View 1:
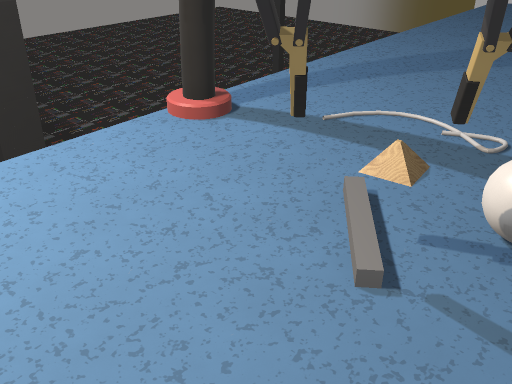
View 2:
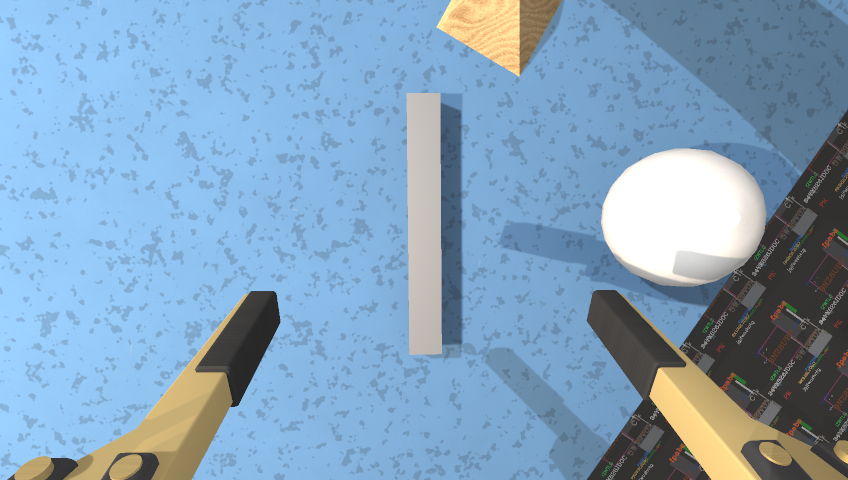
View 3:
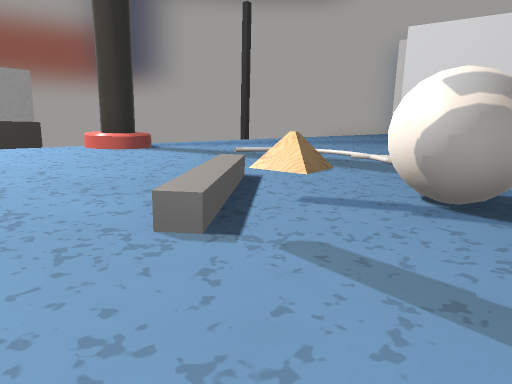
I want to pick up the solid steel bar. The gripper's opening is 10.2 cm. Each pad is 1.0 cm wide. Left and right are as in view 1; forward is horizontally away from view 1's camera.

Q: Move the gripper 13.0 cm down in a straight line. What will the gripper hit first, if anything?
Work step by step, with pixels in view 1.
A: Path of the gripper's tip: (377, 115) to (358, 264)
Height above the table: 11.4 cm to -1.7 cm
After 11.2 cm, a finger hits the table at (435, 257).
Answer: The table
